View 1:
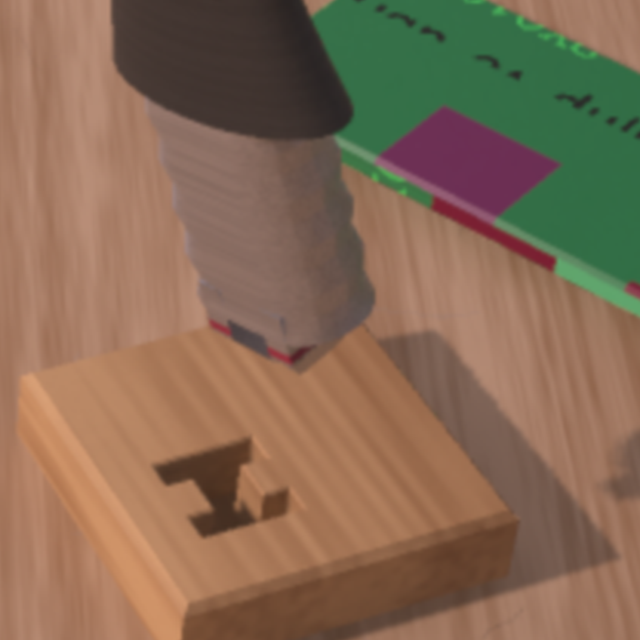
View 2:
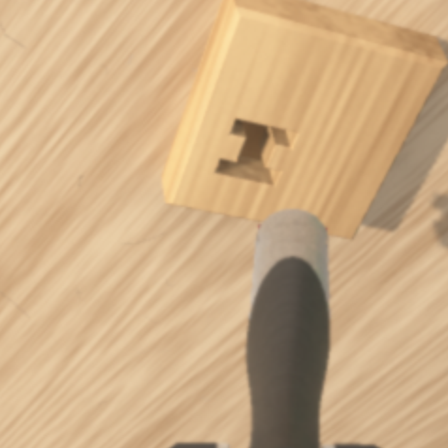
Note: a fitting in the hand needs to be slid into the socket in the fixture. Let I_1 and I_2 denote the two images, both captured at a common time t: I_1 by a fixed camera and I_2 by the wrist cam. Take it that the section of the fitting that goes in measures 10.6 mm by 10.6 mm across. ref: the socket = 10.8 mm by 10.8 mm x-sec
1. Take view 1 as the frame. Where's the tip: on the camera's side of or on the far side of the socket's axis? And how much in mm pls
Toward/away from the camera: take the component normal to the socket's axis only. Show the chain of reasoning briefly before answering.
View 1: tip at (300, 350), socket at (228, 486)
View 2: tip at (291, 244), socket at (255, 154)
Let g be the gap along the axis, d the offset away from view 1's camera, and s the offset to the right in view 1
s ≈ 5.1 mm
In view 1 it looks 13.2 mm out along the axis: 0.73 g + 0.68 d - 0.01 s = 13.2
In view 2 it looks 14.7 mm out along the axis: 0.6 g - 0.35 d + 0.72 s = 14.7
Solving: g = 18.3 mm, d = -0.2 mm
Final answer: 0.2 mm to the camera's side
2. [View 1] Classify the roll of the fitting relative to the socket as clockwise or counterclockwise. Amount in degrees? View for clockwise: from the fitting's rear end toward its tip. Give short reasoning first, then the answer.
Across its tip, its midline runs from (282, 365) to (319, 335)
Matched to the socket, that would run from (277, 362) to (324, 339)
So it's rolled about 18° counterclockwise
Final answer: 18° counterclockwise
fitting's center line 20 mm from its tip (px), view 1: (256, 180)
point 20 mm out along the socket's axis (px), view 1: (247, 328)
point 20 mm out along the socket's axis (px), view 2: (274, 232)
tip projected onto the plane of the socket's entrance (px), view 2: (273, 173)
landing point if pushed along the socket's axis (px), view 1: (281, 494)
